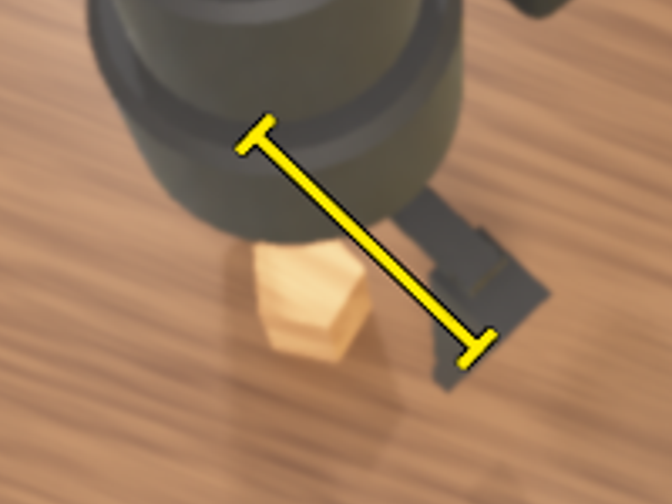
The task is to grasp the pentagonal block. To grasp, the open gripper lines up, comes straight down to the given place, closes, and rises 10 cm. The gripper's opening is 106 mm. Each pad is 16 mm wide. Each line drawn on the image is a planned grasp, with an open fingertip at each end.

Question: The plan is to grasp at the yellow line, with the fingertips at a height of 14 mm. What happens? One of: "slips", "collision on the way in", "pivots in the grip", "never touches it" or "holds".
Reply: never touches it
